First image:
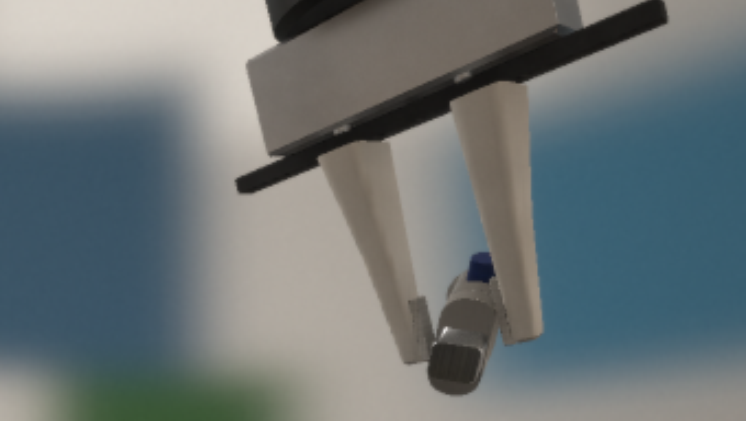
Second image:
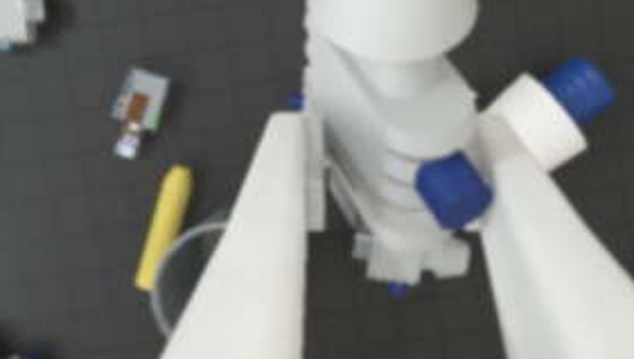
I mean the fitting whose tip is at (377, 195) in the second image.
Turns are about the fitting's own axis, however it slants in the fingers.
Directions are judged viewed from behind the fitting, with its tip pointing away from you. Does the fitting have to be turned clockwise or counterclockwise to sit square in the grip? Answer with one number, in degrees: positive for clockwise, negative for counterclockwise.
26

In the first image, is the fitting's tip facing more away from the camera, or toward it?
toward
